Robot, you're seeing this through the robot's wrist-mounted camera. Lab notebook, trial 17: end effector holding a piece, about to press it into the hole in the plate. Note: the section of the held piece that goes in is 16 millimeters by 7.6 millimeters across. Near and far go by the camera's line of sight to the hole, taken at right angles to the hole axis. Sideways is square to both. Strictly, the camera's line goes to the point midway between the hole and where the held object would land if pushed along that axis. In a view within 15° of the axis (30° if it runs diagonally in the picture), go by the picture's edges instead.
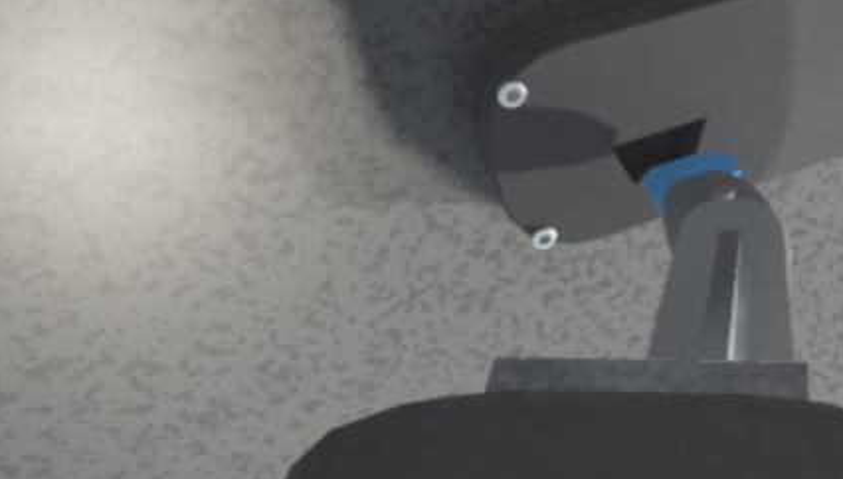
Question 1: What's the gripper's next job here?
It's lined up and straight, so slide it straight in.
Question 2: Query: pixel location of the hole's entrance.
(661, 153)
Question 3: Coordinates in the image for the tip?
(674, 170)
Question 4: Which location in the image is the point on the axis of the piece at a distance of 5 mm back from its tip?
(686, 186)
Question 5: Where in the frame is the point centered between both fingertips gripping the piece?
(735, 248)
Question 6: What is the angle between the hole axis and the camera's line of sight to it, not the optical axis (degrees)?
41
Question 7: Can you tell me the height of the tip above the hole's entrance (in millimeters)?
5.8
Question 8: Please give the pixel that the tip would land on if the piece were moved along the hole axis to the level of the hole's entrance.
(661, 153)
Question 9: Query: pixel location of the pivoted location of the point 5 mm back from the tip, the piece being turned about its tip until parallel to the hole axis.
(686, 186)
